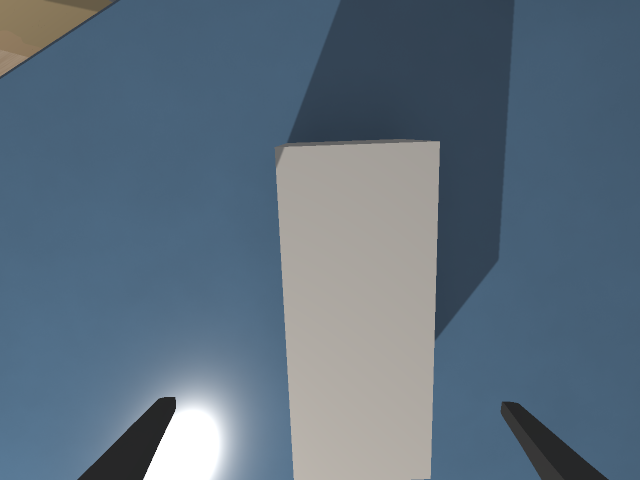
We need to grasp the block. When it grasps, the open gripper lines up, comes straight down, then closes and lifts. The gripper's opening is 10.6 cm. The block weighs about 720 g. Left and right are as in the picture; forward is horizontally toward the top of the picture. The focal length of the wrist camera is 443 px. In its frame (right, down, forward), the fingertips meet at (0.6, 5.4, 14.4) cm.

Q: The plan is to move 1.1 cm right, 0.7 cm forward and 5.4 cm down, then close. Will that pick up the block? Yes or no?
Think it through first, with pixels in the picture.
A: Open fingertips: (237, 314) and (477, 318)
Their height above the table: 7.4 cm
Way in: clear.
The fingers overlap it by 0.5 cm from their tips.
Width at the pads: 6.4 cm
Once gripped, the pads press on it head-on.
Weight: about 720 g
Center of mass: (352, 296), 0.4 cm horizontally from the middle of where it's gripped
The pads can hold that.
Answer: Yes
